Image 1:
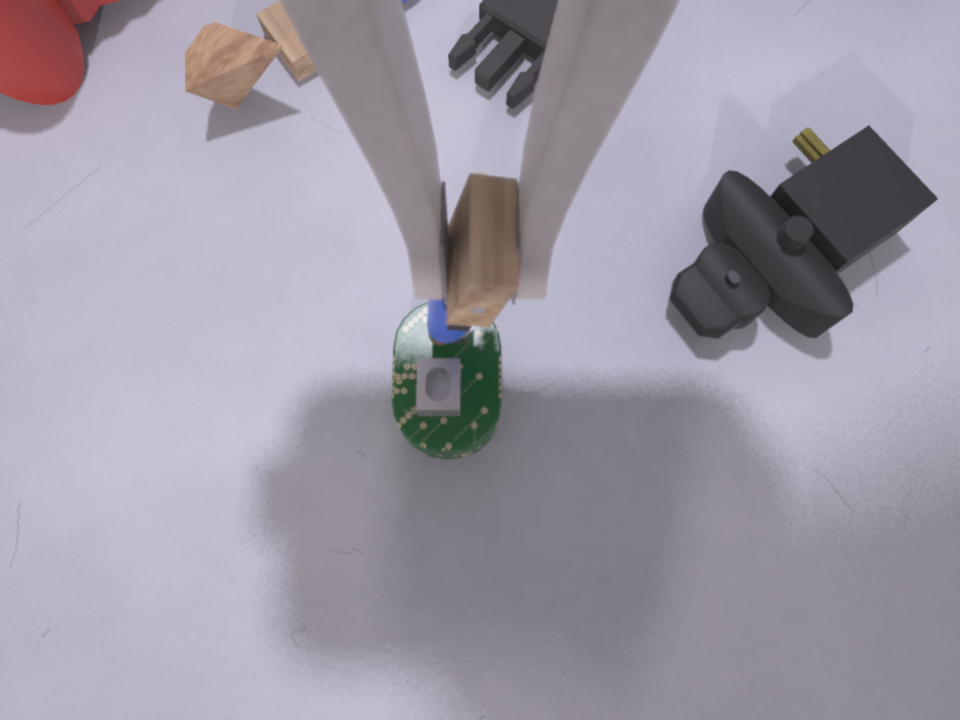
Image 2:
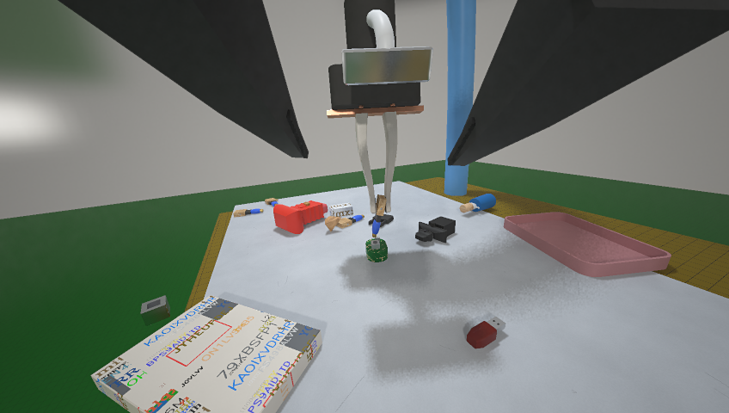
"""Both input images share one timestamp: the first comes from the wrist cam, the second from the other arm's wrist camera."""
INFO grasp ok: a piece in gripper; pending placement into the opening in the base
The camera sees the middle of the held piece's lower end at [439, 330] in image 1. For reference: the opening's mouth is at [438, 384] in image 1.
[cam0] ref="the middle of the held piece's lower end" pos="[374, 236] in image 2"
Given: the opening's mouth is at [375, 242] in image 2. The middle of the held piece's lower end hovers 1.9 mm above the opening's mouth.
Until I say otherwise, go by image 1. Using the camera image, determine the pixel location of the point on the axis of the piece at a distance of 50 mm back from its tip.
[491, 233]
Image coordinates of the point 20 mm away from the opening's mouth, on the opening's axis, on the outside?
[432, 359]
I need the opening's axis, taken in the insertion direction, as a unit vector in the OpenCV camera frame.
[0.00, 0.28, 0.96]
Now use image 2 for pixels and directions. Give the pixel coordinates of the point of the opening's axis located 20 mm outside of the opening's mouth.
[374, 226]
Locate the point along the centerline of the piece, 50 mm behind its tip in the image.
[381, 198]
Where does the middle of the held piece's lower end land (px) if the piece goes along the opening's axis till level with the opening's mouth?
[374, 237]
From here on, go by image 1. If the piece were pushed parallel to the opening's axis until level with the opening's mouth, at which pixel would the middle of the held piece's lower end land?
[439, 332]
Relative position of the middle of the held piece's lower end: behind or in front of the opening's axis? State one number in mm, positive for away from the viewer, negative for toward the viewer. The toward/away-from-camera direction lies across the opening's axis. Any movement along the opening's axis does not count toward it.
12
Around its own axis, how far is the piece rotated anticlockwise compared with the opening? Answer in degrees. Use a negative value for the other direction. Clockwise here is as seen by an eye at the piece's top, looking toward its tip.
0
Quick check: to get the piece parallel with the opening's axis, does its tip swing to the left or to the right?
Right
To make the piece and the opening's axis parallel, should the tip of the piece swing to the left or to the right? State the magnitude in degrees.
Right, 13°
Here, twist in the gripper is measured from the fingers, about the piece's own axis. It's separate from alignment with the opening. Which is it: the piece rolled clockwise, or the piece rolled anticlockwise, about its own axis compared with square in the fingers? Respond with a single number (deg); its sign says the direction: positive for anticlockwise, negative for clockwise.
0
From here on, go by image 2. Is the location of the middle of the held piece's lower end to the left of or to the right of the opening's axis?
Left
